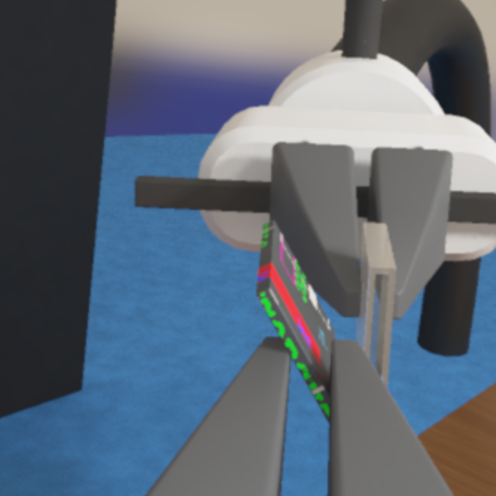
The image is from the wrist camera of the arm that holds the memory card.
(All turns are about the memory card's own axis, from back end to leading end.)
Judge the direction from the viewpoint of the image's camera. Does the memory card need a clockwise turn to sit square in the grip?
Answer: yes
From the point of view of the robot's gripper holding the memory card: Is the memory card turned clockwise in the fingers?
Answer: no
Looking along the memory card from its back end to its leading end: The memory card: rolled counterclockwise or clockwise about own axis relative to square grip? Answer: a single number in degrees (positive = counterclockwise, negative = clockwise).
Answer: +30
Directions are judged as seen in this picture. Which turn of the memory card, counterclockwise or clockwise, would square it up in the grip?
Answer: clockwise
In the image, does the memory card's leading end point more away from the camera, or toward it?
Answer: away
